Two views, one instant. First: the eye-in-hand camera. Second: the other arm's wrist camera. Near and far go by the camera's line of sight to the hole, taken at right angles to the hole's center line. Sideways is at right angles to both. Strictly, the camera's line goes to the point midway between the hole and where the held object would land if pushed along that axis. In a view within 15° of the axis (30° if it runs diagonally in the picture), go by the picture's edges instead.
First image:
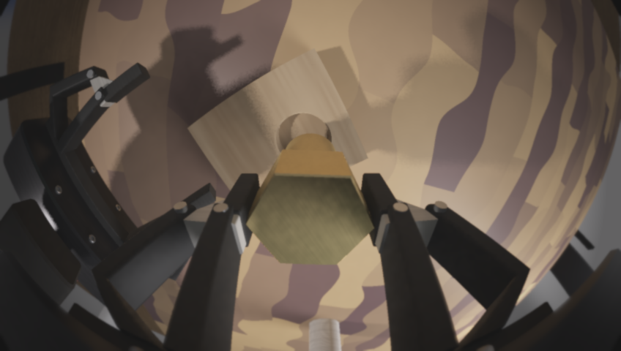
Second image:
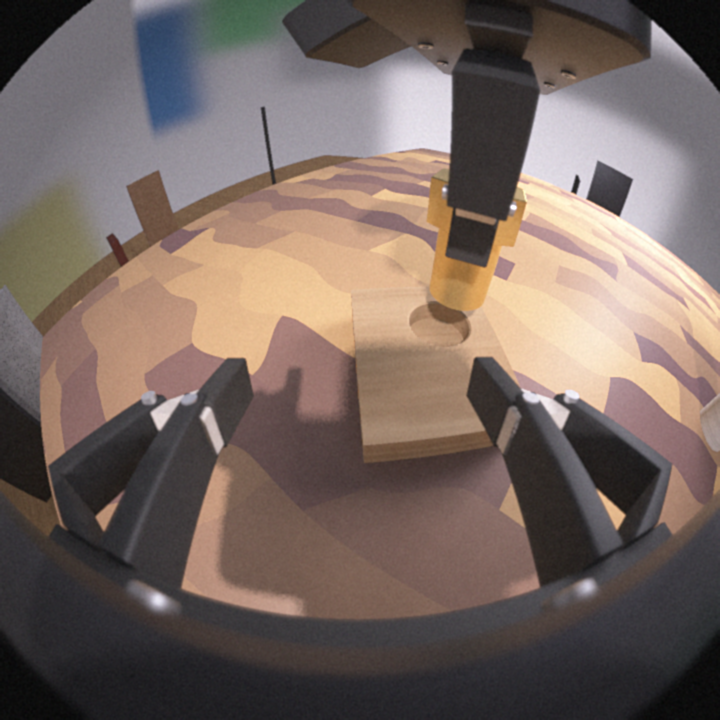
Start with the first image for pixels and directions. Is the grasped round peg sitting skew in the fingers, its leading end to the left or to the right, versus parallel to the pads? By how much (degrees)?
0 deg
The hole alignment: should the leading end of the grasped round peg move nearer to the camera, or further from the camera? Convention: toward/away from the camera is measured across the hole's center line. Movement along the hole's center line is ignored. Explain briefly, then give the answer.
The first image: leading end at (310, 158), hole at (302, 140)
The second image: leading end at (457, 291), hole at (439, 322)
Let g be the gap along the axis, d the offset away from the first image's camera, and s the offset to the right in the first image
s ≈ 5.0 mm
In the first image it looks 10.0 mm out along the axis: 0.29 g + 0.95 d - 0.06 s = 10.0
In the second image it looks 17.6 mm out along the axis: 0.75 g - 0.07 d + 0.66 s = 17.6
Solving: g = 19.5 mm, d = 4.9 mm
Answer: Nearer
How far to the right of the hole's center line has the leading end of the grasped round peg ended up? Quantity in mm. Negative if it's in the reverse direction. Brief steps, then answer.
Leading end at (310, 158), hole at (302, 140)
Gap along the axis ≈ 19.6 mm
Pushed straight in, it lands at (310, 147)
Its miss has a component of 7.8 px to the right
Scale that way ≈ 1.57 px/mm
Offset = 7.8 / 1.57 = 5.0 mm
Answer: 5.0
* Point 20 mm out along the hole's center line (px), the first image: (301, 150)
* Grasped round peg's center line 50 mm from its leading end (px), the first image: (310, 212)
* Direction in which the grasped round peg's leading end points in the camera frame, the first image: [0.00, -0.44, 0.90]
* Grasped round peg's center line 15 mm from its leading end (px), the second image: (463, 267)
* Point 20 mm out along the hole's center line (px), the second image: (446, 293)
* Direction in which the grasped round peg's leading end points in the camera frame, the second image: [0.02, 0.62, 0.78]
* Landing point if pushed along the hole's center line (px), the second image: (450, 319)
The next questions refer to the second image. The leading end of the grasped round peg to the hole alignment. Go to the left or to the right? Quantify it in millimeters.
Left, 5.1 mm
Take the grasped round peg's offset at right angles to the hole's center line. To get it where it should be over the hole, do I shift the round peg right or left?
left
